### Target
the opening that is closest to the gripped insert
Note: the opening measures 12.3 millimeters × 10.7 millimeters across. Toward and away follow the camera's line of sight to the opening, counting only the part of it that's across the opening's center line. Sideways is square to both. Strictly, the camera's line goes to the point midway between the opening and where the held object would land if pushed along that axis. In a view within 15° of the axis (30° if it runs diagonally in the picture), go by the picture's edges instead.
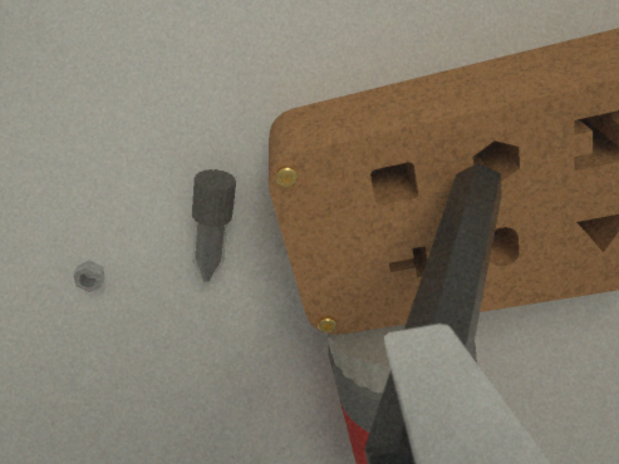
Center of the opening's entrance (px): (496, 162)
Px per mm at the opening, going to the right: 4.4
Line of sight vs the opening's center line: 33 degrees
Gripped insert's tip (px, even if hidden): (479, 182)
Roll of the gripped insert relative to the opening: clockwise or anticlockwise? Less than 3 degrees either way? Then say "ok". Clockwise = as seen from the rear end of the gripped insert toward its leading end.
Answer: ok
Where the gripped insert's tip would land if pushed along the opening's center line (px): (476, 178)
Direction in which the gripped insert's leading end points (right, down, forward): [0.46, -0.47, 0.75]
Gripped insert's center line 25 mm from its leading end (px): (465, 235)
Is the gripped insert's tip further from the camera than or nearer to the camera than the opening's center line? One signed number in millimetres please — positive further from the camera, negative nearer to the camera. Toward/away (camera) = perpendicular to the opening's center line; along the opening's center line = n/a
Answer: 1.2
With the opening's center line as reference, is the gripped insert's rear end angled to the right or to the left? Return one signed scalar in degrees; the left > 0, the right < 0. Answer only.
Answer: 18
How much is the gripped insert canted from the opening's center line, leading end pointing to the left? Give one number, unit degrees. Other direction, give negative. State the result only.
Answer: -18
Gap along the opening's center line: 2.0 mm
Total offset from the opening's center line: 6.0 mm
